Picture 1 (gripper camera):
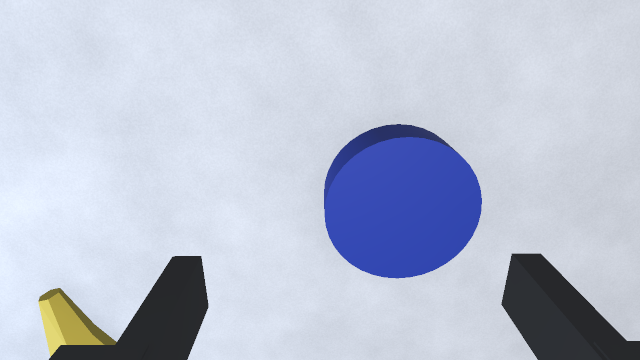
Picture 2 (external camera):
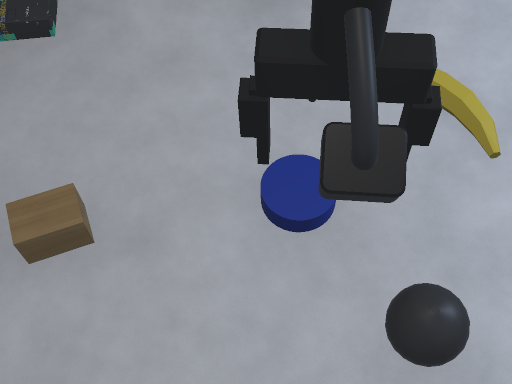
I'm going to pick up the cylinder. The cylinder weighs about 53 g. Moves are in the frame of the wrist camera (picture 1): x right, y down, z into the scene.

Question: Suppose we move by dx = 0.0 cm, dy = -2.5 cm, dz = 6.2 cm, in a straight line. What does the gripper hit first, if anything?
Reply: The cylinder

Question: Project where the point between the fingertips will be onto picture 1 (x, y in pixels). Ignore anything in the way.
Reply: (342, 191)

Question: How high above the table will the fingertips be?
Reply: -0.9 cm
